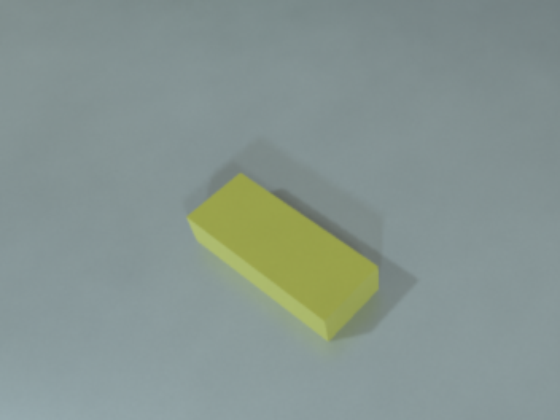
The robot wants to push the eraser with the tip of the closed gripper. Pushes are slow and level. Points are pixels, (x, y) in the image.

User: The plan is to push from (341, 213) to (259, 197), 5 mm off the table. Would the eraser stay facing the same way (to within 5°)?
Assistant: No.
